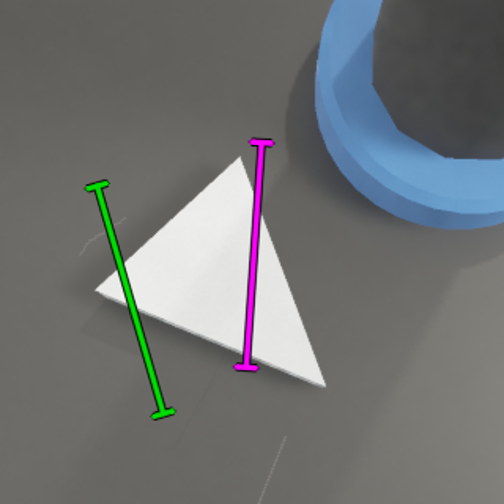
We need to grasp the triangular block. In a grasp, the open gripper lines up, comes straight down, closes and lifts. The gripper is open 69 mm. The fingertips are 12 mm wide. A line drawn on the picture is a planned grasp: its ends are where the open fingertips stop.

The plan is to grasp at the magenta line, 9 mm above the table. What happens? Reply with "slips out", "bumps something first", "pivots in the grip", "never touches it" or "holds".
holds
